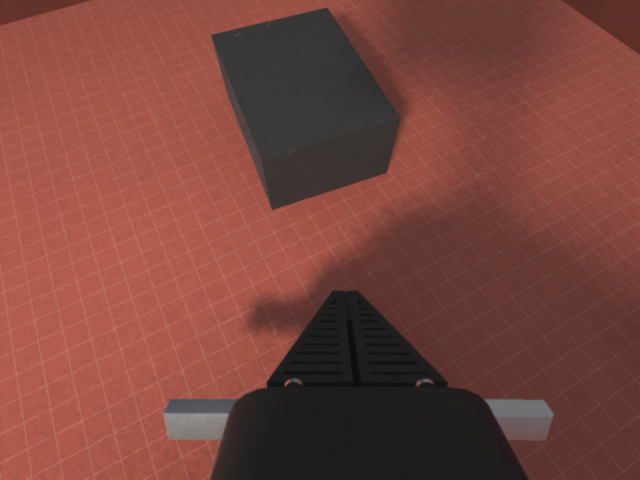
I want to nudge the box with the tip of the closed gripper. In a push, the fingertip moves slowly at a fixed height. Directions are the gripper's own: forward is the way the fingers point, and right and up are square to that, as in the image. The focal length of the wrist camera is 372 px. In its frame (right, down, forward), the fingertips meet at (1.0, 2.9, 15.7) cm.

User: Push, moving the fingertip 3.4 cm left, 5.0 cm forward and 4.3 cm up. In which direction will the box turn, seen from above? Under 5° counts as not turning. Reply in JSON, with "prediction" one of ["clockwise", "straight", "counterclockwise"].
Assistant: {"prediction": "clockwise"}

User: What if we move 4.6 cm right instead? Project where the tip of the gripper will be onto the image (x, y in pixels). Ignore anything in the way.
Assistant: (453, 309)

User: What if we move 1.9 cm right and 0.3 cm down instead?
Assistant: (390, 314)
